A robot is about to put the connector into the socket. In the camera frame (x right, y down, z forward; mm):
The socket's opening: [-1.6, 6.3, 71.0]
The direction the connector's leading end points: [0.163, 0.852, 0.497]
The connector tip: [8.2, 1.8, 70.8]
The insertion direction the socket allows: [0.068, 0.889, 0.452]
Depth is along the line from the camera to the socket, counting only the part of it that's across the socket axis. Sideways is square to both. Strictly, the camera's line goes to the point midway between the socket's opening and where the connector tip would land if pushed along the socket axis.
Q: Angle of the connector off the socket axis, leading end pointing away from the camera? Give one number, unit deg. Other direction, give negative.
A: +3
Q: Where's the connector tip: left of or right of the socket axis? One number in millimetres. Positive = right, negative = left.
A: +10.0
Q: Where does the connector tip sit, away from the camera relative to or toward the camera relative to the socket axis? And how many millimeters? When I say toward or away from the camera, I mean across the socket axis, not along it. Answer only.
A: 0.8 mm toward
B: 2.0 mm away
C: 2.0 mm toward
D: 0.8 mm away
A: B
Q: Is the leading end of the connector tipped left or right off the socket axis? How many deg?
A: 5° right
